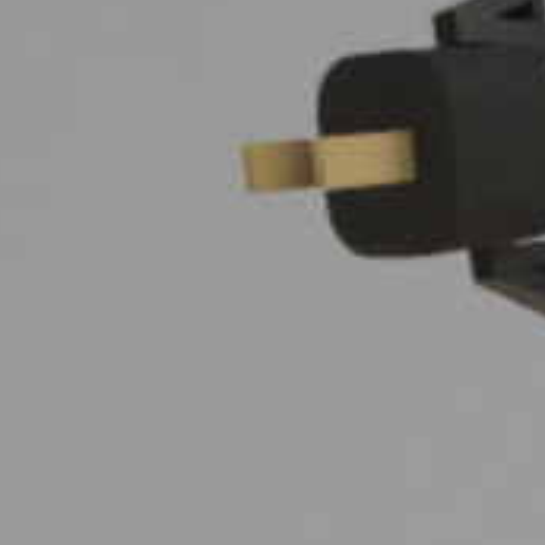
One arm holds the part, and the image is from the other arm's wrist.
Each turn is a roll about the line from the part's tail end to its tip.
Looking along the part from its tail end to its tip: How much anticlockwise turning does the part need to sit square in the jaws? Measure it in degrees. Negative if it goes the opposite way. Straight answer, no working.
-8
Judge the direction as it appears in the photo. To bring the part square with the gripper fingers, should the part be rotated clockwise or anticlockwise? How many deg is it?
8° anticlockwise
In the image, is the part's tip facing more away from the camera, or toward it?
toward
